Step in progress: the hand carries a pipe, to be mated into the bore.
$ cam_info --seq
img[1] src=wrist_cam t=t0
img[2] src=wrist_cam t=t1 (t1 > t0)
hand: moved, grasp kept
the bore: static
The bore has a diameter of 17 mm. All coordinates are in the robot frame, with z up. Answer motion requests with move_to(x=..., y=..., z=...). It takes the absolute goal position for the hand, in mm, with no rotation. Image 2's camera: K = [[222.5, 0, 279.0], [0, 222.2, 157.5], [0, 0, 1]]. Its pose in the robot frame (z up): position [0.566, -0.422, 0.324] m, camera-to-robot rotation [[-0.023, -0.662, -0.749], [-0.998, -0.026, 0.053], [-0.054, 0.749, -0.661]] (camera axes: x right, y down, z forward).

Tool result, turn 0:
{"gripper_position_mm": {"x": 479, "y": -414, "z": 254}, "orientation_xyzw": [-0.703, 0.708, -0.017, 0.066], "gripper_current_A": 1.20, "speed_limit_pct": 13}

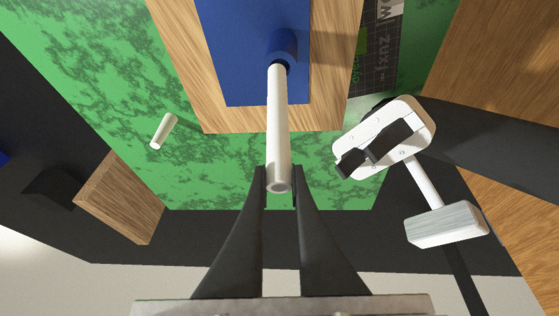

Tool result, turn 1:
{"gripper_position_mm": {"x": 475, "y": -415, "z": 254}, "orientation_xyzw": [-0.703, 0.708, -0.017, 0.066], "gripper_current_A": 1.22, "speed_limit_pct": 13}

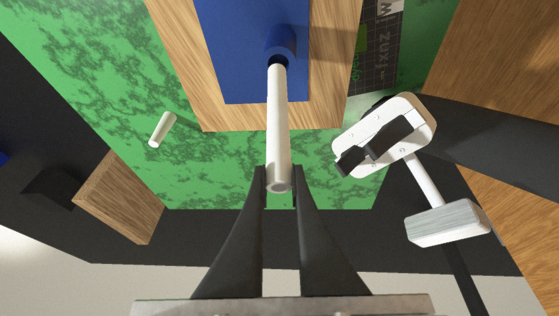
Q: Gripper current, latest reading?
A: 1.22 A

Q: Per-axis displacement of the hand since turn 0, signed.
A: {"x": -4, "y": -1, "z": 0}

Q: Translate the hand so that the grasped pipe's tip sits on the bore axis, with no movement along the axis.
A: move_to(x=473, y=-415, z=254)

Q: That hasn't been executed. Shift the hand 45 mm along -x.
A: move_to(x=430, y=-415, z=254)
